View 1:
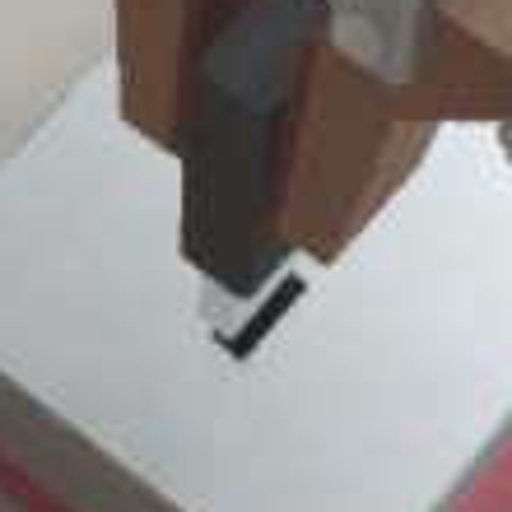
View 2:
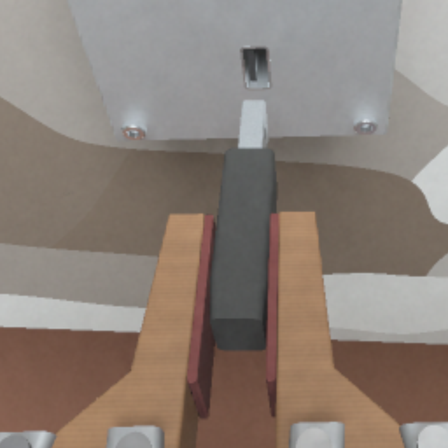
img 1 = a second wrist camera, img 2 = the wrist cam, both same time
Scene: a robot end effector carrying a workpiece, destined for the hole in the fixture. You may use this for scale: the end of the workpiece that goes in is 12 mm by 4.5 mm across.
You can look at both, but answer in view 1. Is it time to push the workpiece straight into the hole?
Not yet. Move the workpiece 1.6 mm to the right and 3.0 mm away from the viewer. Then push it straight in.
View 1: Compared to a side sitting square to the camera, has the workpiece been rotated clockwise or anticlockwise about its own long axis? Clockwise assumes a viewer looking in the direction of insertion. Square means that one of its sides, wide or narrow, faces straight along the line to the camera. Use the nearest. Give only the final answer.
clockwise
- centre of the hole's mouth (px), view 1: [259, 311]
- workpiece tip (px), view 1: [248, 288]
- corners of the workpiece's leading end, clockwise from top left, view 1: [266, 237], [299, 261], [229, 340], [196, 316]
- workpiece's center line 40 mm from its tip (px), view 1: [274, 62]
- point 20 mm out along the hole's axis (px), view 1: [275, 222]
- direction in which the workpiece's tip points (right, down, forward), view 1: [0.00, 0.31, 0.95]
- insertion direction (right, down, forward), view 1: [-0.01, 0.29, 0.96]
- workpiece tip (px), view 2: [255, 119]
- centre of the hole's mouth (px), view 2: [256, 68]
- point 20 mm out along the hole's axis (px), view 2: [252, 146]
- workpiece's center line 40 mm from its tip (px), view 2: [240, 316]
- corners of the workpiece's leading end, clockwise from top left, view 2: [242, 100], [265, 100], [268, 136], [247, 137]
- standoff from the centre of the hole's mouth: 10.7 mm
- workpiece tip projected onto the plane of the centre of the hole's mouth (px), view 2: [257, 79]
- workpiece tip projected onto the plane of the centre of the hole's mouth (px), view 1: [241, 332]
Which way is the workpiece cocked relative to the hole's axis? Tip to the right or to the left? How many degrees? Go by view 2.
right, 1 degree
